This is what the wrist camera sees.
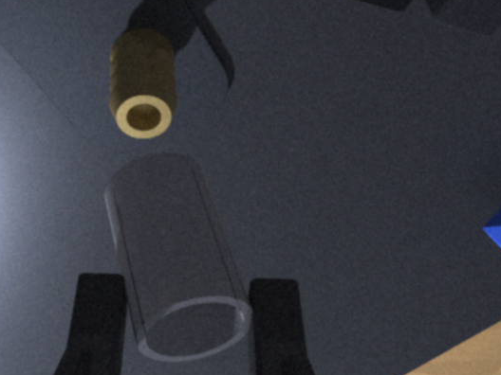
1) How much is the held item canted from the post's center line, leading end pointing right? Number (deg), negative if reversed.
-10
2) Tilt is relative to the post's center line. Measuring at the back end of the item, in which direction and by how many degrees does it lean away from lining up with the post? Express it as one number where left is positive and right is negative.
-10°
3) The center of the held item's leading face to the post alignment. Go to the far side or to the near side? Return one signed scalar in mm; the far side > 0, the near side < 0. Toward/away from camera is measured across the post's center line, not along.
5
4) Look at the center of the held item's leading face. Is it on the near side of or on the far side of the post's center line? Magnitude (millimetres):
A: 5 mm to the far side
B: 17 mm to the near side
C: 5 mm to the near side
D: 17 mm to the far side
C
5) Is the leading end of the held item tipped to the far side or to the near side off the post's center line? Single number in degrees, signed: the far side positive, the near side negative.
-3
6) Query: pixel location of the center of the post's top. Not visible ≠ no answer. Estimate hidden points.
(143,117)
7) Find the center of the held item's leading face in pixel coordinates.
(154,188)
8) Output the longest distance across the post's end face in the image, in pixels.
55
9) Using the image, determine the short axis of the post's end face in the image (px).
43
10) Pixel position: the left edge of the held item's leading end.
(104,197)
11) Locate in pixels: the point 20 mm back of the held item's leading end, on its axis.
(176,263)
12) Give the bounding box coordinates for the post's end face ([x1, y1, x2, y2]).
[116, 95, 171, 138]
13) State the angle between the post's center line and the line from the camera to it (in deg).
39
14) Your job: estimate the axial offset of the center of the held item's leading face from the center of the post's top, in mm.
30
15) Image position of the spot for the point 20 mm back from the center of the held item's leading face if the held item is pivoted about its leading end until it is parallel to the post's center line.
(158,262)
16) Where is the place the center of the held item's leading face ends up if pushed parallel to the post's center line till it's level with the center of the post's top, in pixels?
(151,100)
